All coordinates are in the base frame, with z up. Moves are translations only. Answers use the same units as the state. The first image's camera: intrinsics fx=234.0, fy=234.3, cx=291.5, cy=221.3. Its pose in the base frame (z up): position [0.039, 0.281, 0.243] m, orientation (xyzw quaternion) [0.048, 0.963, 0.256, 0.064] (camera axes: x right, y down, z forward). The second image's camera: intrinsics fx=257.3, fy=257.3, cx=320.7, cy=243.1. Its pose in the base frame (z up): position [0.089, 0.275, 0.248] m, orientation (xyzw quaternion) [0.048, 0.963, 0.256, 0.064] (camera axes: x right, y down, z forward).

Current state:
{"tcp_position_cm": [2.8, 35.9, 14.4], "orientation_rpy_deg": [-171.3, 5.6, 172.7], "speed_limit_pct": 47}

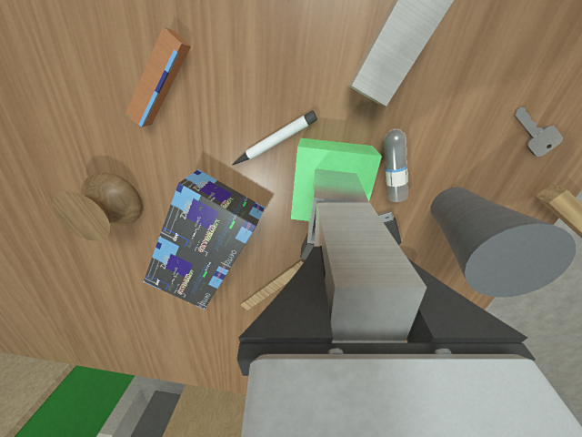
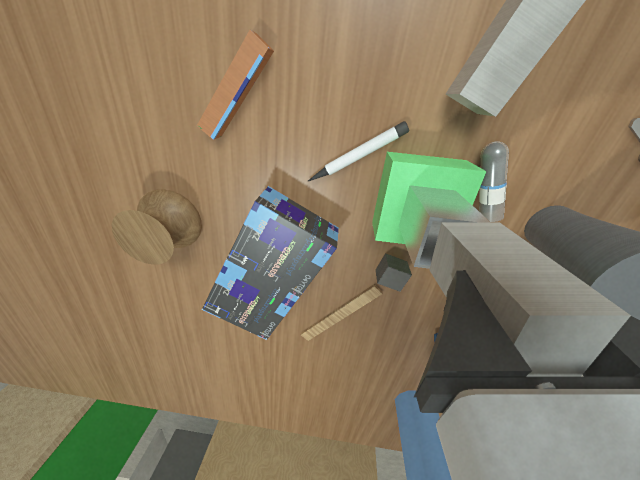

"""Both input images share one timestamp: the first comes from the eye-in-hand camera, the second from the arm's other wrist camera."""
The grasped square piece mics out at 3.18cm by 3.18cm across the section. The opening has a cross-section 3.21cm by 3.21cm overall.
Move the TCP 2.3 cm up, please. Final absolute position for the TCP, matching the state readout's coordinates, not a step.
[2.8, 35.9, 16.7]
